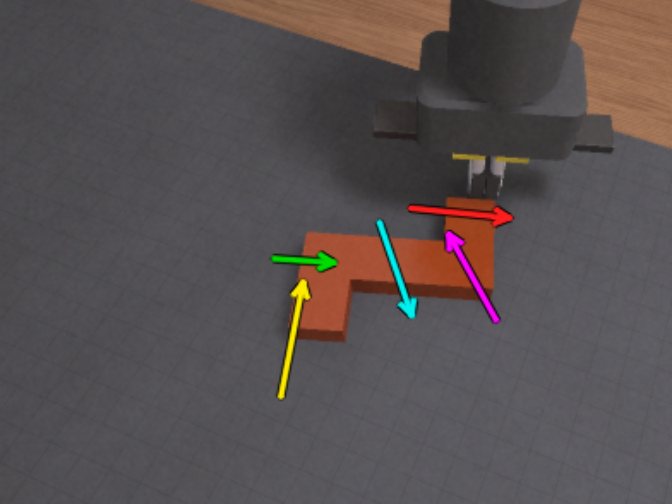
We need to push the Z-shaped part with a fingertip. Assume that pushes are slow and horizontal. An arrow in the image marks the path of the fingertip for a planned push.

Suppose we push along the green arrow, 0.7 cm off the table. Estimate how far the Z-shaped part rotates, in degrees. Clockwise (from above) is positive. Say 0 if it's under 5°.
0
